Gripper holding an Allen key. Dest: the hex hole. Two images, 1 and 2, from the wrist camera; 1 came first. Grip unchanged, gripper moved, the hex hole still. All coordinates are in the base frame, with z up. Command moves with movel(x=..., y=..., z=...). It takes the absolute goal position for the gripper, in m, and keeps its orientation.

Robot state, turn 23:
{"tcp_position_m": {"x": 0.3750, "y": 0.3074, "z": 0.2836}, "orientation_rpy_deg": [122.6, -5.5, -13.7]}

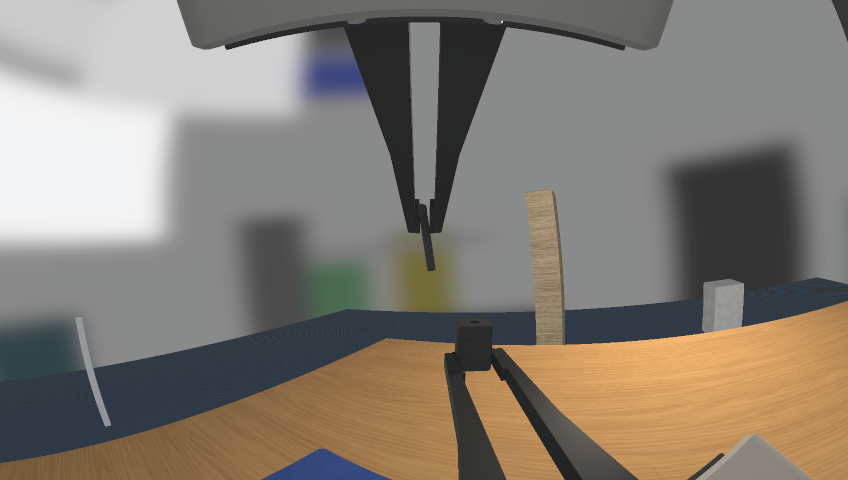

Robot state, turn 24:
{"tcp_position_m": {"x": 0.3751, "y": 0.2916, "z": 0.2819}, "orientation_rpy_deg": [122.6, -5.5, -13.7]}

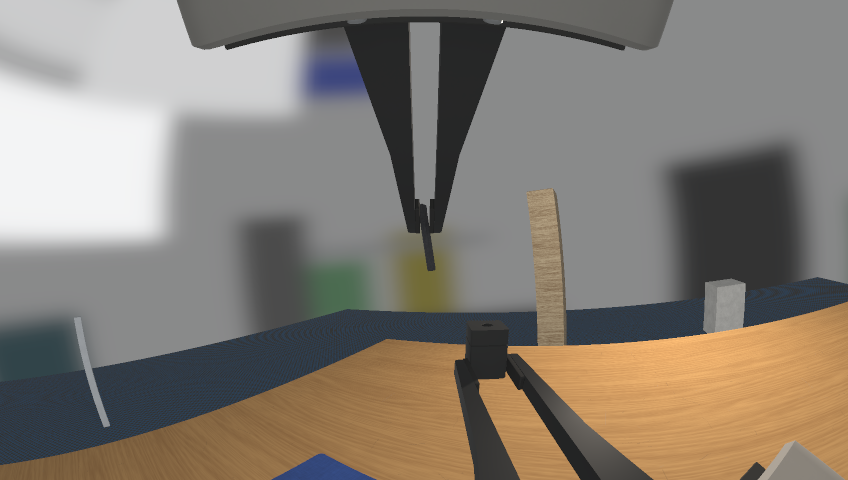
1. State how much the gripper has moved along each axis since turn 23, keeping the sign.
{"x": 0.0001, "y": -0.0158, "z": -0.0017}
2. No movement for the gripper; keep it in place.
movel(x=0.3751, y=0.2916, z=0.2819)
